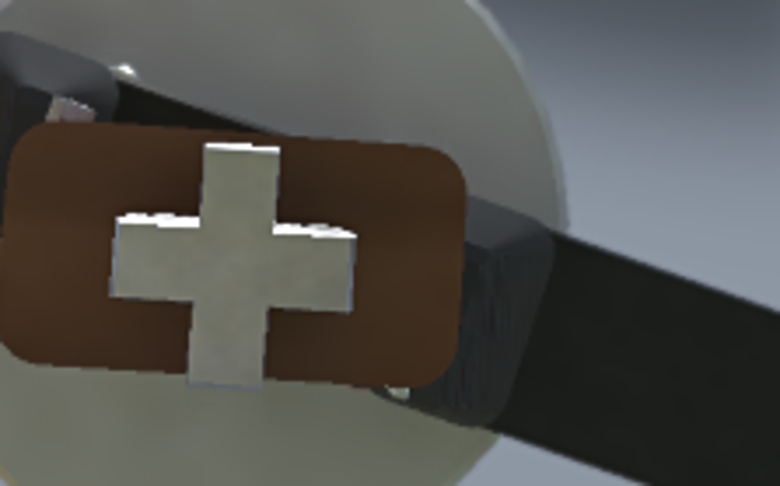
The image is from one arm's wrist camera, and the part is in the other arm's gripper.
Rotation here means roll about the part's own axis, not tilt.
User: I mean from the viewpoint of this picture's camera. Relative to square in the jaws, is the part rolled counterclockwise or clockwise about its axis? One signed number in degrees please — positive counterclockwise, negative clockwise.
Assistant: 15
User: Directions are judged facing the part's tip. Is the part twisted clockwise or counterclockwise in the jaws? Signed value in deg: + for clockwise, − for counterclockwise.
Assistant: -15
